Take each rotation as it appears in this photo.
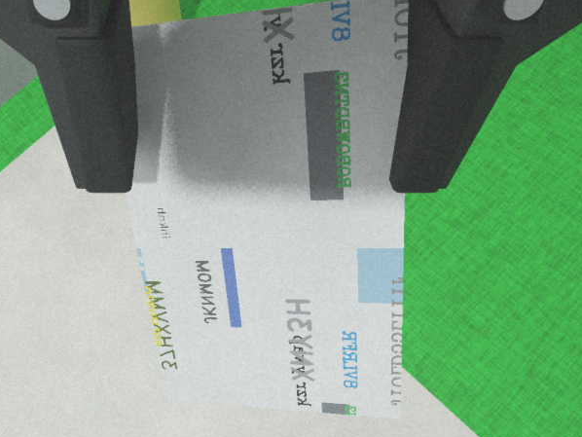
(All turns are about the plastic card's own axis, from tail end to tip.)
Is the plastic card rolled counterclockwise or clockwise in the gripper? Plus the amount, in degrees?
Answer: 15.3° clockwise

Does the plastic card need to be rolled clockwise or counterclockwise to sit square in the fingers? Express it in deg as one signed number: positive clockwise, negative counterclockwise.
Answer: -15.3
